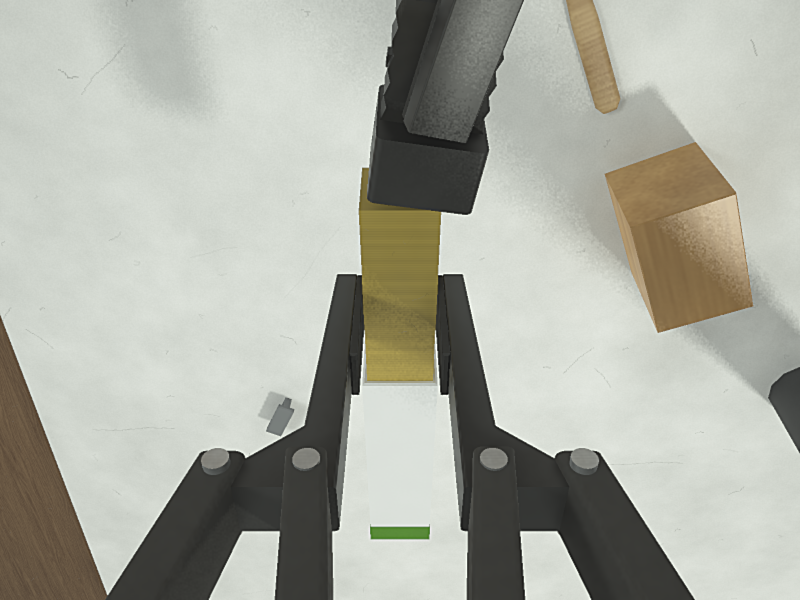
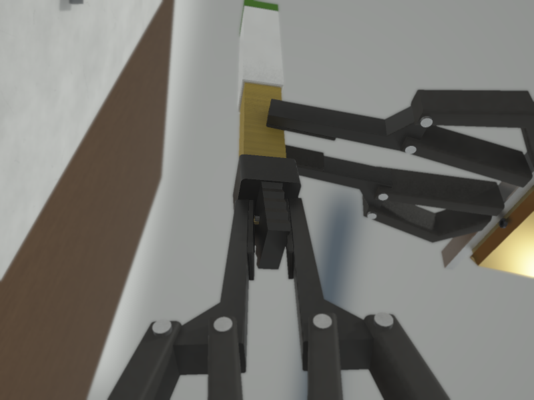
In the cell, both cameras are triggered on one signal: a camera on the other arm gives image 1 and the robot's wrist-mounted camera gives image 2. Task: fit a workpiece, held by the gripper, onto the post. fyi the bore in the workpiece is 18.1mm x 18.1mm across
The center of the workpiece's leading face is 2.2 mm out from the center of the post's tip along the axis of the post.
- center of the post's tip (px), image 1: [400, 188]
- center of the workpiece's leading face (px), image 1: [419, 179]
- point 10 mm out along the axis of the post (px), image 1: [400, 147]
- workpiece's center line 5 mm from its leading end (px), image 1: [423, 159]
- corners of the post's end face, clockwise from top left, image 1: [362, 167], [437, 167], [441, 210], [358, 210]
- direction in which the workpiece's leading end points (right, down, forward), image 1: [-0.15, 0.70, 0.69]
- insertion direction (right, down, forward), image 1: [0.00, 0.74, 0.67]
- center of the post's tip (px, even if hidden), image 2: [261, 181]
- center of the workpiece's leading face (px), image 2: [263, 178]
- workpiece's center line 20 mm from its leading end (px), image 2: [268, 212]
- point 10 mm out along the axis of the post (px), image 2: [261, 200]
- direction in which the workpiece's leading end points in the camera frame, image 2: [-0.09, -0.66, 0.74]
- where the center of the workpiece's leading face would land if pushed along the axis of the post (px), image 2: [263, 174]
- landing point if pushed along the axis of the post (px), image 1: [418, 188]
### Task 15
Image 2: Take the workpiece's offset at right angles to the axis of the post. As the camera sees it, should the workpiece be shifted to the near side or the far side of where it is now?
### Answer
the far side
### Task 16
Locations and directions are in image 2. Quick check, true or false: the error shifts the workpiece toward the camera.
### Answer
True
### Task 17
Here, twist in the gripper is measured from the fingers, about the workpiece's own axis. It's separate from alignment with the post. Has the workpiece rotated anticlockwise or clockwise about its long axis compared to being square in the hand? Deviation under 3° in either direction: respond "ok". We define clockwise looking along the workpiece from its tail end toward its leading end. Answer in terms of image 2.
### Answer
clockwise
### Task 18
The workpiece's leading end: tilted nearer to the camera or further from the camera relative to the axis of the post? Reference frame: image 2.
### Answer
further
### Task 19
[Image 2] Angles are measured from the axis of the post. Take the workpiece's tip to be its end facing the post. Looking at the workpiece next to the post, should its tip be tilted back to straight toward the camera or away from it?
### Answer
Its tip should be tilted back toward the camera.
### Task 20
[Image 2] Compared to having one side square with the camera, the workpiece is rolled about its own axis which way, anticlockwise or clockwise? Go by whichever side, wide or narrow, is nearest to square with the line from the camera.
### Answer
clockwise
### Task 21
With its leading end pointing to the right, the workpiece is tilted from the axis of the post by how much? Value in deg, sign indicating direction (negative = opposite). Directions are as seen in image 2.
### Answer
-4
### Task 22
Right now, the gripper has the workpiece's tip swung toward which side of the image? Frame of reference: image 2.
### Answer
Left
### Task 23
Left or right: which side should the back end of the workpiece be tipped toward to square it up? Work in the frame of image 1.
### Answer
Left
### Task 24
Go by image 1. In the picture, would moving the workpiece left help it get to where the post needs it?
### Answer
Yes
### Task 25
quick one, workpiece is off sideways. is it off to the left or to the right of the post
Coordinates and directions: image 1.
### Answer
to the right
